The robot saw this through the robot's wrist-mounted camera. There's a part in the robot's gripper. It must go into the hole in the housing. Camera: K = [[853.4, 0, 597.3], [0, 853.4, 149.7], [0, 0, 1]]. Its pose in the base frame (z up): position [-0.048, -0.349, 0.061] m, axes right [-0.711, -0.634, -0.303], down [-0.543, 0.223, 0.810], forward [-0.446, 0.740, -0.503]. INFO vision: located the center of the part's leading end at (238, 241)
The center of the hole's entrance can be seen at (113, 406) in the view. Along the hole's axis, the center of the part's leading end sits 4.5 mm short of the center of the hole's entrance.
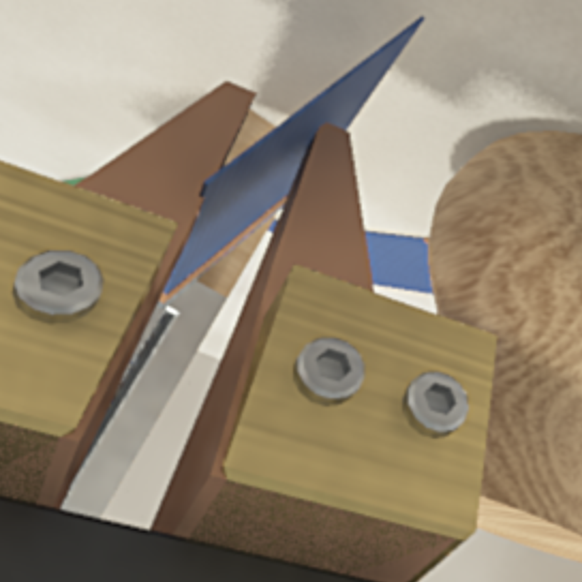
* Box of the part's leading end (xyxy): [160, 183, 307, 307]
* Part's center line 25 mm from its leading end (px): (266, 193)
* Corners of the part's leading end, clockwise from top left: (160, 303), (304, 183), (307, 186), (164, 307)
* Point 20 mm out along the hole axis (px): (162, 412)
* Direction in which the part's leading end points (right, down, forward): [-0.48, 0.33, 0.81]
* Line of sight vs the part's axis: 16°
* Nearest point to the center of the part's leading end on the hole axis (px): (123, 407)
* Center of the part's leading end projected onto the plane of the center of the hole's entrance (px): (226, 244)
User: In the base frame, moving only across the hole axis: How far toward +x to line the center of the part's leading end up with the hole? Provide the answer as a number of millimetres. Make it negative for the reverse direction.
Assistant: +1.8
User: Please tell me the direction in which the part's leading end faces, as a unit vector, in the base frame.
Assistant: [-0.20, 0.98, 0.01]
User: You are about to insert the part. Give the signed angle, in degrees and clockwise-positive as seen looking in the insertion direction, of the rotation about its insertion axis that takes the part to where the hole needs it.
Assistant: -19°
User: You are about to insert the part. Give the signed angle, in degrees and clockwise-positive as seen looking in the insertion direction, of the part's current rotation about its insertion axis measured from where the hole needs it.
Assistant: +19°
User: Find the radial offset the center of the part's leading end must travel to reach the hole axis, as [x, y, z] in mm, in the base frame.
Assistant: [1.8, -0.2, 26.9]
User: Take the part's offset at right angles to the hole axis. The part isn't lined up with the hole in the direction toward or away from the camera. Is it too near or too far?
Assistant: Too far
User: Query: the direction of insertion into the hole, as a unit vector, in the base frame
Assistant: [0.09, 1.00, 0.00]
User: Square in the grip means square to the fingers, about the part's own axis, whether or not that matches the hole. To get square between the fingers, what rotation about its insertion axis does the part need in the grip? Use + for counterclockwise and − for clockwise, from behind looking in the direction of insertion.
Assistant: 26°
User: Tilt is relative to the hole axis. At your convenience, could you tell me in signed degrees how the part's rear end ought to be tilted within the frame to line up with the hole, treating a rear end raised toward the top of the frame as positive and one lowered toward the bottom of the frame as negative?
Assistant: -9°
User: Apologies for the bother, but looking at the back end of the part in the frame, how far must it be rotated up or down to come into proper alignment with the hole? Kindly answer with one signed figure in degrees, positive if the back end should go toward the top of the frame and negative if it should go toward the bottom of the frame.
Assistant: -9°
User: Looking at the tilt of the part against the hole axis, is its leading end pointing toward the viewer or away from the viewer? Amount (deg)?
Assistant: 14° away
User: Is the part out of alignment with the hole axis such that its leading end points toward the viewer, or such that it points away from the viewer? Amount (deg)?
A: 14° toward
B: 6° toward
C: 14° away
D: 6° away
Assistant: C
